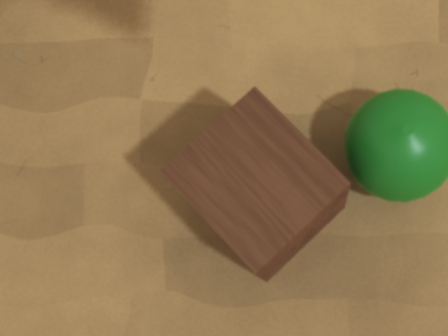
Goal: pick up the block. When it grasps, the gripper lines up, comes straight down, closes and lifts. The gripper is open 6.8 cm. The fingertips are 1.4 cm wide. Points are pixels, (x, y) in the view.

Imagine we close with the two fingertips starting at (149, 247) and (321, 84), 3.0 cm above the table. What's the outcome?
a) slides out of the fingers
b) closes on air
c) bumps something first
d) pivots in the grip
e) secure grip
e
